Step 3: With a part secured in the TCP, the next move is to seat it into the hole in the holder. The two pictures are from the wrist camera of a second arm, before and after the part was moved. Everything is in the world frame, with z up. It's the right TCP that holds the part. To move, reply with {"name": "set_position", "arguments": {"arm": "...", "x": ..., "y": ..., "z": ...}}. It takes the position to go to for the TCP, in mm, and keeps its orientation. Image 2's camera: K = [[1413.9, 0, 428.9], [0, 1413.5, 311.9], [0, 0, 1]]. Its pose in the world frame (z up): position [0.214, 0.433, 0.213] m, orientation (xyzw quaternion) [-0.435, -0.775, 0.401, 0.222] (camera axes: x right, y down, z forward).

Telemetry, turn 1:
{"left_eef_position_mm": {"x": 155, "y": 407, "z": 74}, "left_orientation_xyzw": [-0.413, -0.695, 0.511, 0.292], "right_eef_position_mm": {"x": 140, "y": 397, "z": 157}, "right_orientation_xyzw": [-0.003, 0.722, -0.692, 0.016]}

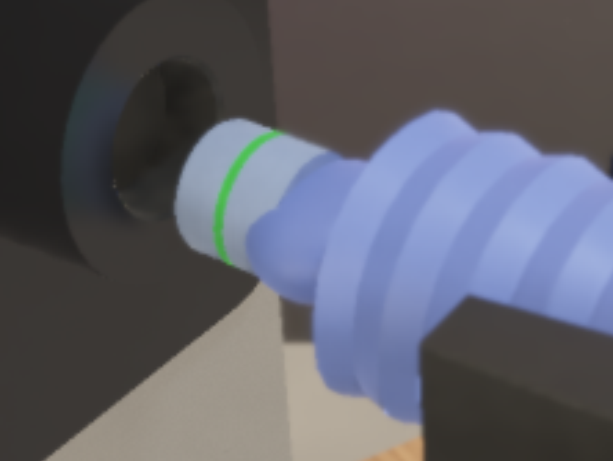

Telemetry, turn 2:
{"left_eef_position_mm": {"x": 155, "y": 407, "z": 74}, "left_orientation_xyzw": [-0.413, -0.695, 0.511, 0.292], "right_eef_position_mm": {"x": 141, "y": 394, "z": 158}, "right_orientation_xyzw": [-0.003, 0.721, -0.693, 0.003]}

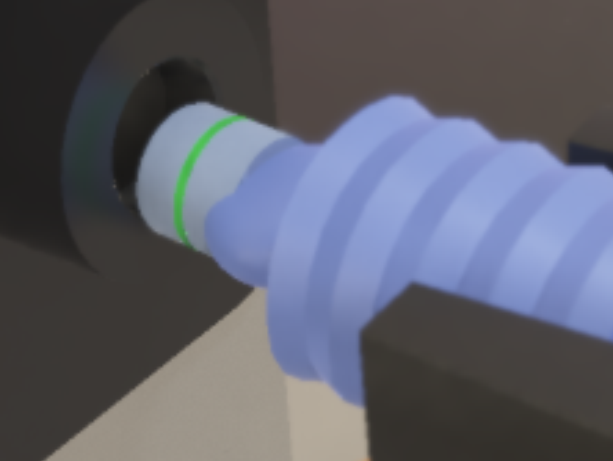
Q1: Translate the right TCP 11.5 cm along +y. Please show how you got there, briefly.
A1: Now at {"x": 141, "y": 394, "z": 158}
Move by {"x": 0, "y": 115, "z": 0}
x: 141 + 0 = 141
y: 394 + 115 = 509
z: 158 + 0 = 158
So: {"name": "set_position", "arguments": {"arm": "right", "x": 141, "y": 509, "z": 158}}
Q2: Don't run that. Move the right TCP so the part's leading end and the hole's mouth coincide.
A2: {"name": "set_position", "arguments": {"arm": "right", "x": 141, "y": 393, "z": 161}}
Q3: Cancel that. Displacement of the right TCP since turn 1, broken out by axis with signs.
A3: {"x": 1, "y": -3, "z": 1}
